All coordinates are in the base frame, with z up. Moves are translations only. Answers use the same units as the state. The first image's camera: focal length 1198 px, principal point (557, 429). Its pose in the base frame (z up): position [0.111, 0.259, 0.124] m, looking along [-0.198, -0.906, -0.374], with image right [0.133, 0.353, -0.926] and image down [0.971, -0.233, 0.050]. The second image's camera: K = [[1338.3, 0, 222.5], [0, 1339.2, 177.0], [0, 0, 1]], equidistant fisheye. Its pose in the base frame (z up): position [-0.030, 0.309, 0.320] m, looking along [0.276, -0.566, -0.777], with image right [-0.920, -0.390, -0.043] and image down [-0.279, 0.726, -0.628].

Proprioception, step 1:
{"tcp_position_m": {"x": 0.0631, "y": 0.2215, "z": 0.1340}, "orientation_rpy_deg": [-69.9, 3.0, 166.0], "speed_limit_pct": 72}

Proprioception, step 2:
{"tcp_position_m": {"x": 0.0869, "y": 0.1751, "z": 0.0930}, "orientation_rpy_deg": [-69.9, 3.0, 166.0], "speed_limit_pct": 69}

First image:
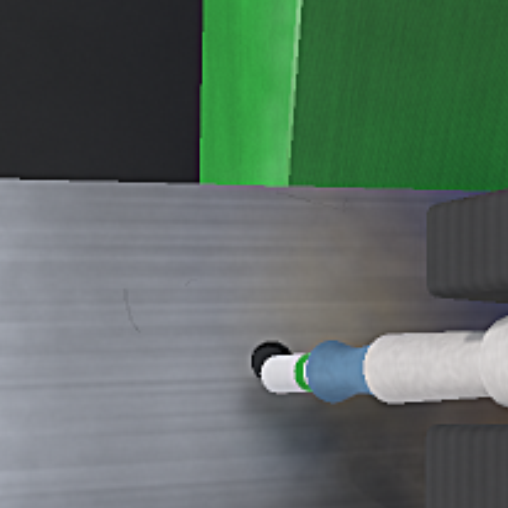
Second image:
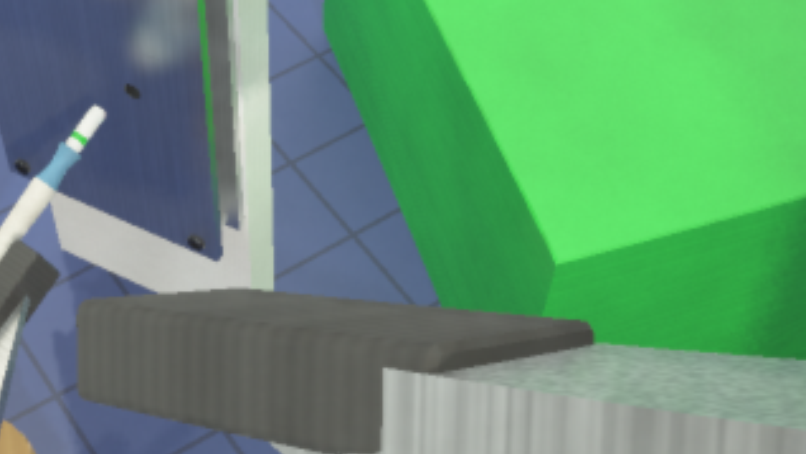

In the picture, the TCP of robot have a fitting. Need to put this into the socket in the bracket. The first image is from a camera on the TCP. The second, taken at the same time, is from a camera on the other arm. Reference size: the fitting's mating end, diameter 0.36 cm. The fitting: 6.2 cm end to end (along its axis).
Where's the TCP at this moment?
{"x": 0.0869, "y": 0.1751, "z": 0.0930}

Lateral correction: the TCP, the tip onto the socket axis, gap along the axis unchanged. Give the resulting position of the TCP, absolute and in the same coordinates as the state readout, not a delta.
{"x": 0.0842, "y": 0.1754, "z": 0.0917}
